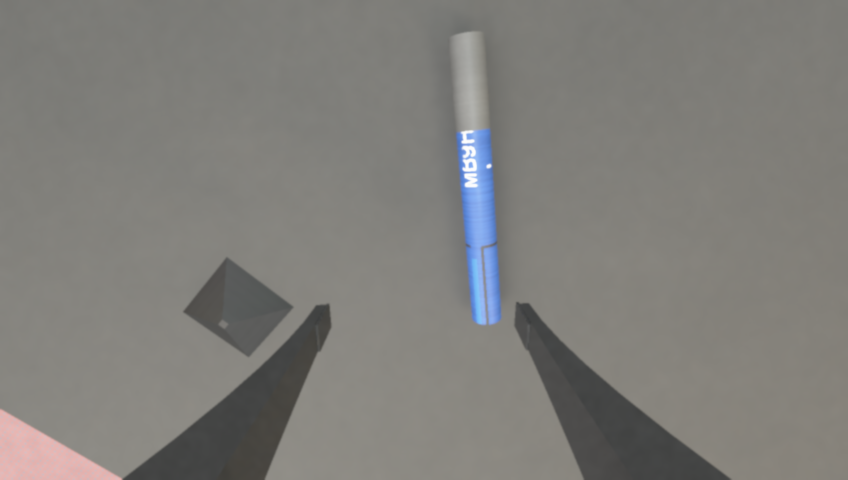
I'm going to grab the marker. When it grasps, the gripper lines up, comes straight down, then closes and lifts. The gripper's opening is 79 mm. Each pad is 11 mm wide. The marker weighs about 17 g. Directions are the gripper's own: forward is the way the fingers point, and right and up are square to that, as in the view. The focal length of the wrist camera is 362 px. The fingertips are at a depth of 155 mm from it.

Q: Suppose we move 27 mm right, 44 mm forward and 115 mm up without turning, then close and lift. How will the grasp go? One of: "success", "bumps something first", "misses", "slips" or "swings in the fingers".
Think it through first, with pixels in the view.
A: Open fingertips: (393, 38) and (568, 37)
Their height above the table: 5 mm
Way in: clear.
The fingers overlap it by 11 mm from their tips.
Width at the pads: 15 mm
Once gripped, the pads press on it head-on.
Weight: about 17 g
Center of mass: (477, 192), 68 mm horizontally from the middle of where it's gripped
The pads can hold that.
Answer: success
